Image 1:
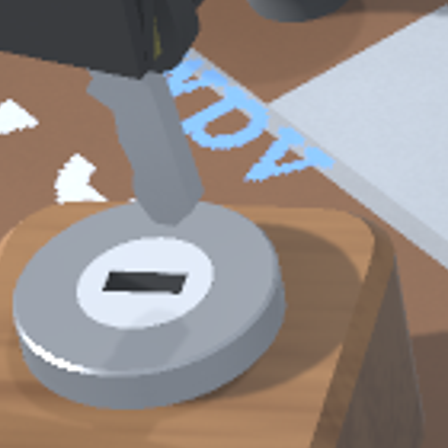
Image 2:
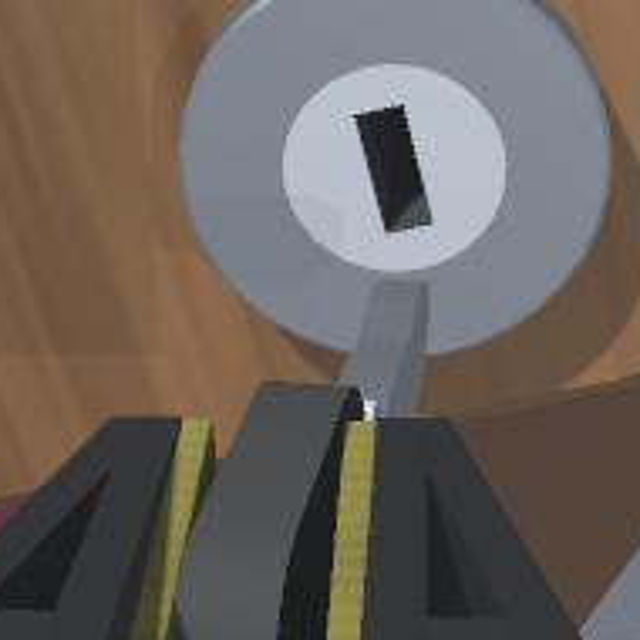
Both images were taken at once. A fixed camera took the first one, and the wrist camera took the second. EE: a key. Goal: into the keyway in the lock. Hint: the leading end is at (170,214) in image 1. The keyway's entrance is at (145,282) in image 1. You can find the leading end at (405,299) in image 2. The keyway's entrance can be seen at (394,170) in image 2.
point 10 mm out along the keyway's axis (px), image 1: (128,208)
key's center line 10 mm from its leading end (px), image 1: (146,147)
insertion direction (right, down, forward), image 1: [0.04, 0.78, 0.63]
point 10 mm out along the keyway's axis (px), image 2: (389,237)
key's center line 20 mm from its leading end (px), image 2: (343,483)
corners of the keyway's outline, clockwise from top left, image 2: (353,114), (403,104), (433,224), (385,234)
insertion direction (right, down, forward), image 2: [0.00, -0.42, 0.91]
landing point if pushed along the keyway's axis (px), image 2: (408,231)
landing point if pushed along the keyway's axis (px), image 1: (185,284)
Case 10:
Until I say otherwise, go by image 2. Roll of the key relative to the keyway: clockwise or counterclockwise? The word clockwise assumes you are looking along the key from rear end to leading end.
clockwise
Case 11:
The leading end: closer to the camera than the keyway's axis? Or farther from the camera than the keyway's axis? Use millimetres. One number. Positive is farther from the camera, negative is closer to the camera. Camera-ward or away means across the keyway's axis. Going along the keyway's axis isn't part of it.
4.1
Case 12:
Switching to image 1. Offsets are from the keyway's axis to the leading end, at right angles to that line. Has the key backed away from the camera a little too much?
No
